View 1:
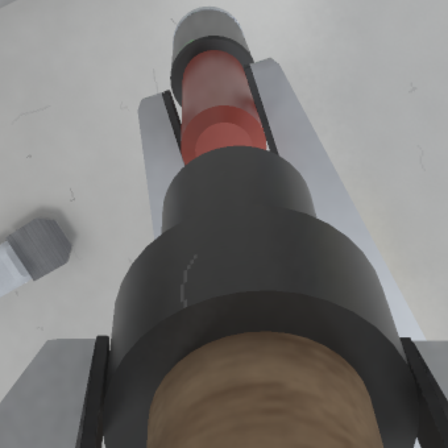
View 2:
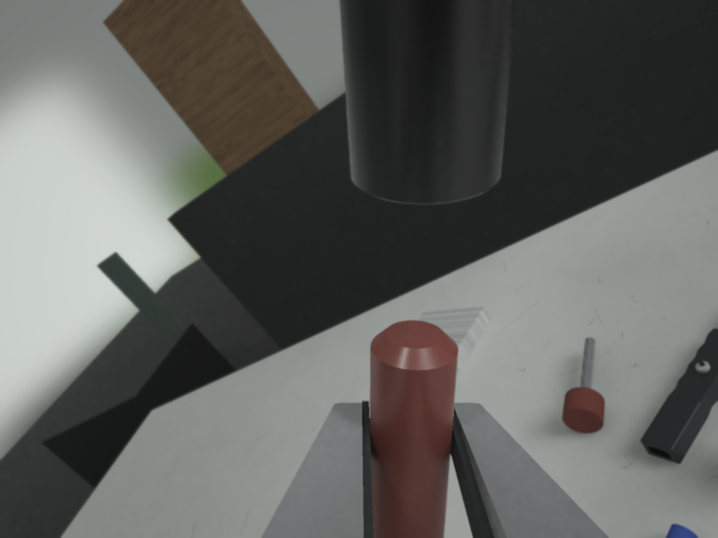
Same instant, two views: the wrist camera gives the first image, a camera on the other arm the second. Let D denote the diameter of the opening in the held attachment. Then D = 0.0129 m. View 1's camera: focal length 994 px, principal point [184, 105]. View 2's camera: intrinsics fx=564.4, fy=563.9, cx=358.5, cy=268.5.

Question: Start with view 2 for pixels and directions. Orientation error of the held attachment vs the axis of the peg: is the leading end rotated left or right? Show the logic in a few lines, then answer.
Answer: Leading end at [424, 173]
10 mm back along its center line: [425, 87]
If it were straight, that would be at [428, 85]
The difference has a component of 2.8 px left
At about 9.07 px/mm, that's 2.8 / 9.07 = 0.3 mm
Its back end leans asin(0.3 / 10) = 2° that way, so its leading end points right
Answer: right

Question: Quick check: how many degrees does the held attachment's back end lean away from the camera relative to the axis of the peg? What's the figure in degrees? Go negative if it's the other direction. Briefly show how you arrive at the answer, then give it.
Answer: If it were straight, the held attachment would be seen about 78° from end-on
It's seen about 67° from end-on
Its back end leans 78 - 67 = 11° toward the camera, so its leading end points away from the camera
Answer: -11

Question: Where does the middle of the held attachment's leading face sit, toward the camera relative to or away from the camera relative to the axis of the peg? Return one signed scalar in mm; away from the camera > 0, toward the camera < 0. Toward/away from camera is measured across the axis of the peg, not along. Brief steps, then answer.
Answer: View 2: leading end at [424, 173], peg at [414, 333]
View 1: leading end at [237, 212], peg at [224, 150]
Let g be the gap along the axis, d the offset away from view 2's camera, and s the offset to the right in view 2
s ≈ 0.4 mm
In view 2 it looks 19.0 mm out along the axis: 0.88 g + 0.48 d = 19.0
In view 1 it looks 7.4 mm out along the axis: 0.25 g - 0.97 d - 0.05 s = 7.4
Solving: g = 22.6 mm, d = -1.8 mm
Answer: -1.8
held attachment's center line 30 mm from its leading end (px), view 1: [255, 374]
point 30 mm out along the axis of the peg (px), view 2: [424, 107]
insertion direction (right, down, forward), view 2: [0.00, 0.93, 0.38]
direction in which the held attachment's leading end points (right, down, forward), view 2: [0.05, 0.84, 0.53]
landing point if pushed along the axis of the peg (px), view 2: [417, 340]
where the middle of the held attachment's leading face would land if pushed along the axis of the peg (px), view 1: [229, 162]

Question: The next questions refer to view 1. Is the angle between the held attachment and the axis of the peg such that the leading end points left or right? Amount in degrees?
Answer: 0°

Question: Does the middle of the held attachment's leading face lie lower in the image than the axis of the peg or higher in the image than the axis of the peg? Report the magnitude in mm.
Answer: lower, 1.7 mm

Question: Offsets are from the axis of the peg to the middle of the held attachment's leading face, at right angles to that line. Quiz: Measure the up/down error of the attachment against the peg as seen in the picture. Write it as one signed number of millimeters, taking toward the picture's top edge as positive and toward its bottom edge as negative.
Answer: -1.7 mm
